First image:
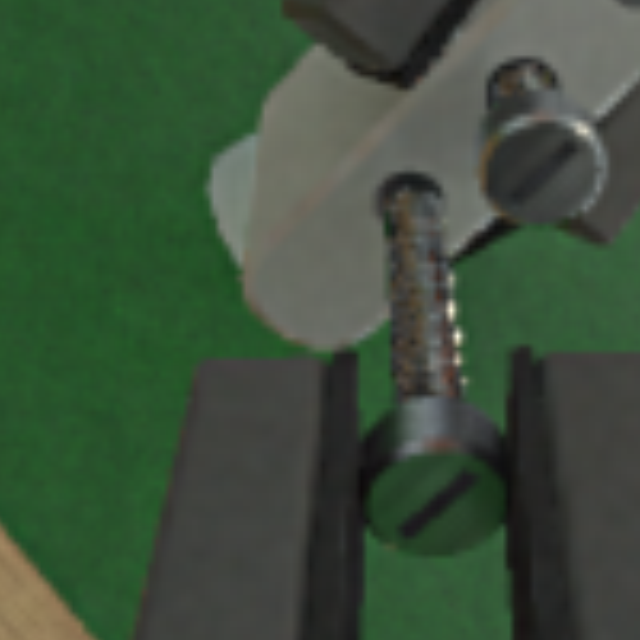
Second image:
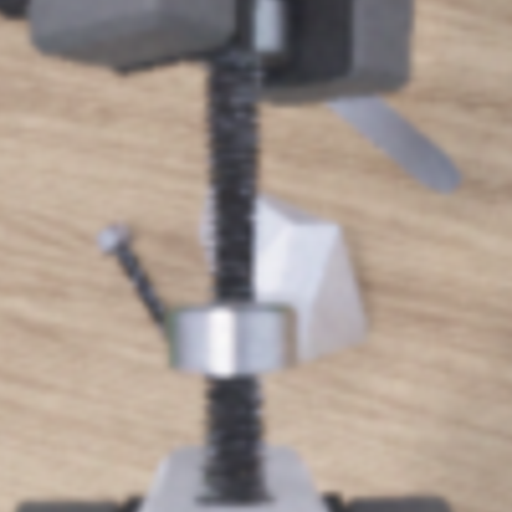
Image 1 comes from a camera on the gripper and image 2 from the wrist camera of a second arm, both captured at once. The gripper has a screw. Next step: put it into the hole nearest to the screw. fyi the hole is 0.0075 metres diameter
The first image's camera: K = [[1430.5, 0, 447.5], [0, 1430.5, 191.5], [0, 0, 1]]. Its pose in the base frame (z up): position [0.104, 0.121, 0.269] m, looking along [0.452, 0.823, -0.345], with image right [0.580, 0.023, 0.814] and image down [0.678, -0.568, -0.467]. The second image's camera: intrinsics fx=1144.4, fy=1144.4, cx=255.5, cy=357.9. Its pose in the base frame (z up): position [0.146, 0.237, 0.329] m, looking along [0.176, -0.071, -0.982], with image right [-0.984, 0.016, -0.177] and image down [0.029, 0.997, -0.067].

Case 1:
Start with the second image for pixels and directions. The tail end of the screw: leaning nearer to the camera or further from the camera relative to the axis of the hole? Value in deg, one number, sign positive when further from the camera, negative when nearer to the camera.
0
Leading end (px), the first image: (413, 211)
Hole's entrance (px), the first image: (409, 203)
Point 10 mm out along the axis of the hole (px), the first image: (413, 253)
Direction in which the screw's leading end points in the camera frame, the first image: [-0.06, -0.48, 0.87]
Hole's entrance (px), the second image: (234, 469)
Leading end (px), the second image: (235, 443)
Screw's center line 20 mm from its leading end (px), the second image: (233, 243)
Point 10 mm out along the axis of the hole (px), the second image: (233, 371)
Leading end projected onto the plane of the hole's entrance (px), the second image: (235, 470)
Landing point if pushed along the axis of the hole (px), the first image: (412, 198)
